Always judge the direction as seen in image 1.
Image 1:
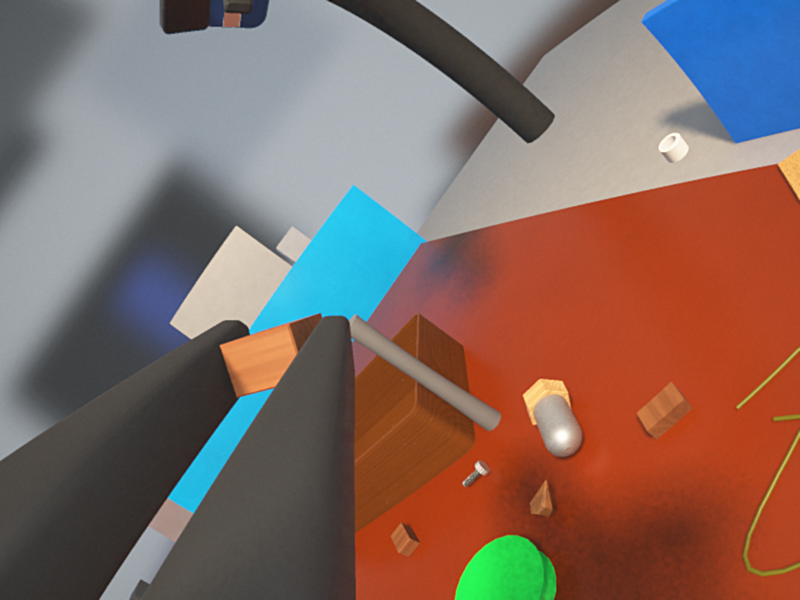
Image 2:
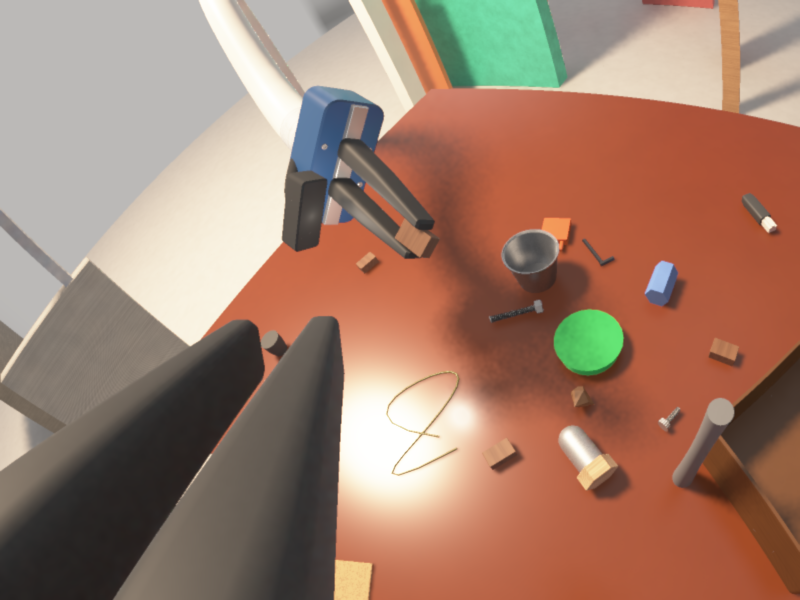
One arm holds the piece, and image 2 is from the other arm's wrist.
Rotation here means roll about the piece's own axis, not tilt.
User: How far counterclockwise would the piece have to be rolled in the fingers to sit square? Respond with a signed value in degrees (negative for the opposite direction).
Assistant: -14
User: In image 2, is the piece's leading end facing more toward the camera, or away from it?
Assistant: toward
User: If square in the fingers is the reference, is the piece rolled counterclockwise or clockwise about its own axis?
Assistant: counterclockwise
